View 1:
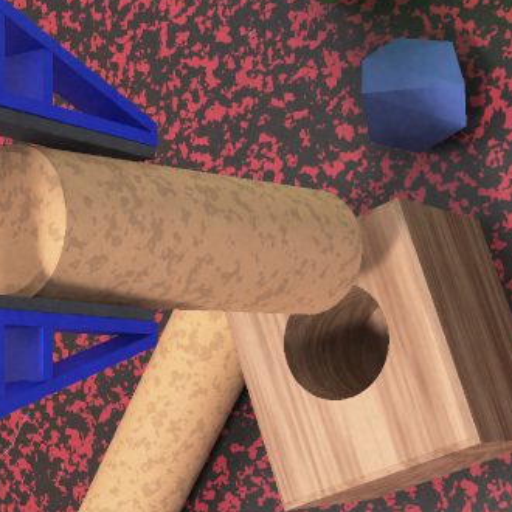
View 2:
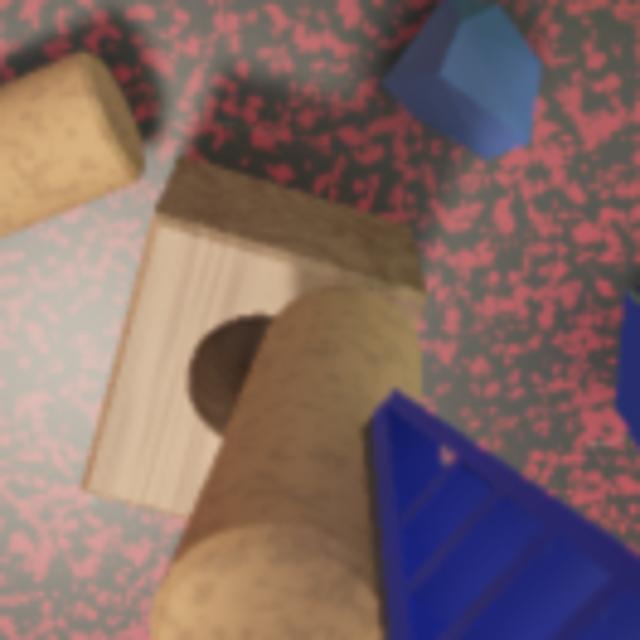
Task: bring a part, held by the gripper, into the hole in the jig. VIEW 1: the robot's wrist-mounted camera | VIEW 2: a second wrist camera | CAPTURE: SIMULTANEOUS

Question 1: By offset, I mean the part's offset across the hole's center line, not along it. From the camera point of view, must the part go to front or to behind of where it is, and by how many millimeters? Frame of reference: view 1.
To behind, 1.2 mm
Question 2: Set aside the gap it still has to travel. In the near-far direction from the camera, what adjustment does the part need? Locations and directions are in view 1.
Move it farther from the camera.
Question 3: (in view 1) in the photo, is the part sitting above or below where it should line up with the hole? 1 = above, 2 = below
1
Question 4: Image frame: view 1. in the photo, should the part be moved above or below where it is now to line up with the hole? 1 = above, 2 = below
2
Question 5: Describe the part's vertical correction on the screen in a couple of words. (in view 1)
Move it down
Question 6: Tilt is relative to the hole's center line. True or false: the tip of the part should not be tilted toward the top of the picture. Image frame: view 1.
True
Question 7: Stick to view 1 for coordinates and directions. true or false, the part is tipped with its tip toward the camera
true
